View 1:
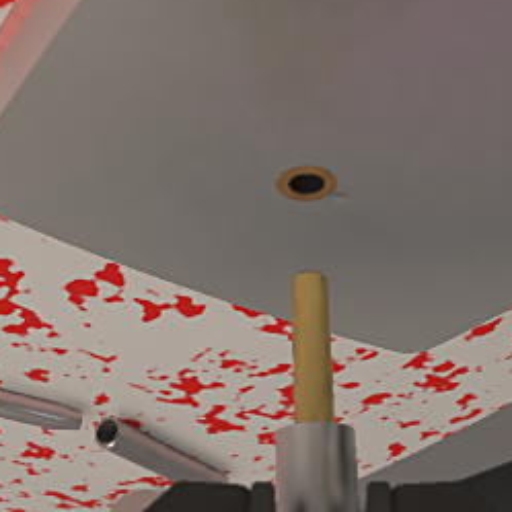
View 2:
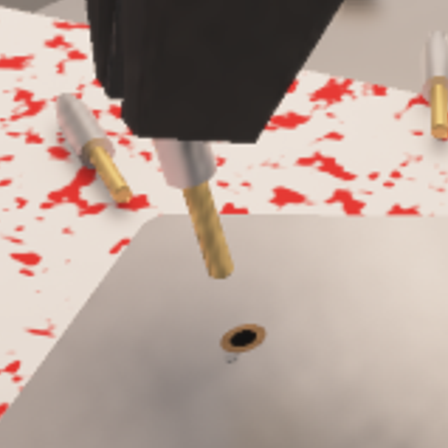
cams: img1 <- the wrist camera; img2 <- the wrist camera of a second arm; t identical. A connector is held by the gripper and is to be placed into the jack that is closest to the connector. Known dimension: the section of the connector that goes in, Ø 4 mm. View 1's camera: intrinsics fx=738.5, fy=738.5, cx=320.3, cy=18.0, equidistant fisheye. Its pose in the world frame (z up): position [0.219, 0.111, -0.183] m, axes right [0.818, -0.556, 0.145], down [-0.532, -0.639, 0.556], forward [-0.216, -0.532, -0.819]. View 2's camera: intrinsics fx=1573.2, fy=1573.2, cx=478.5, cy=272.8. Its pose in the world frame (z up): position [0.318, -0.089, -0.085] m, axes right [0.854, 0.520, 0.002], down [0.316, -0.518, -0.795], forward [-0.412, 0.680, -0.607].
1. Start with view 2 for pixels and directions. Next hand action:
It's lined up and straight, so guide it straight in.

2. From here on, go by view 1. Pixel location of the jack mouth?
(306, 183)

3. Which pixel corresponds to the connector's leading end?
(309, 276)

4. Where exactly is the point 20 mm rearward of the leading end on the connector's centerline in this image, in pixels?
(315, 452)

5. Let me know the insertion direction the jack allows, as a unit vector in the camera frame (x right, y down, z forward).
[-0.04, -0.66, 0.75]

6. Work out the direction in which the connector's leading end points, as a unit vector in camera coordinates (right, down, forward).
[-0.04, -0.66, 0.75]

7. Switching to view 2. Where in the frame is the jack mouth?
(243, 338)

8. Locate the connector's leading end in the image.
(222, 273)

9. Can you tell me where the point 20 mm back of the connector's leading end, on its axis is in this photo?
(187, 162)

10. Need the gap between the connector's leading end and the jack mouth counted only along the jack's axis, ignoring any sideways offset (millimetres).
12.5 mm

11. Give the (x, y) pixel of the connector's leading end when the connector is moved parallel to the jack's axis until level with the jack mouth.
(242, 338)

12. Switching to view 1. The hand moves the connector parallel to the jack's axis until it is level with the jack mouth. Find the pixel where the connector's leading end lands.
(305, 184)
